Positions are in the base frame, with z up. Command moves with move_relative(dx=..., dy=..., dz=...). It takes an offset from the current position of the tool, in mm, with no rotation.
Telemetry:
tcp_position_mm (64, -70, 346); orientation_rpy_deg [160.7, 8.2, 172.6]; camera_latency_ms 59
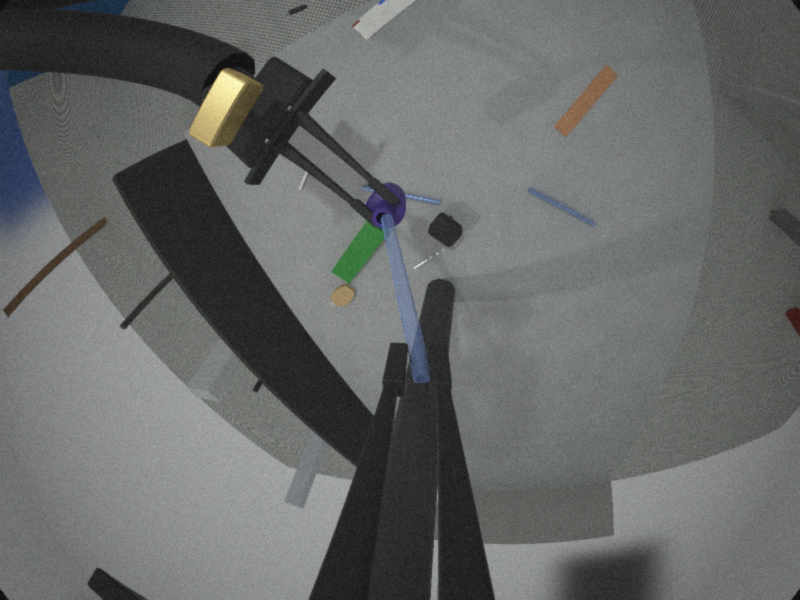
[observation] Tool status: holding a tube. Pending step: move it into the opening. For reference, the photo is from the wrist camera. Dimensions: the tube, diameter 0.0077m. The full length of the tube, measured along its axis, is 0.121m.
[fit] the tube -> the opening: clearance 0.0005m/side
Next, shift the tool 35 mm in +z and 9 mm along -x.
move_relative(dx=-9, dy=0, dz=35)
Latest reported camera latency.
59 ms
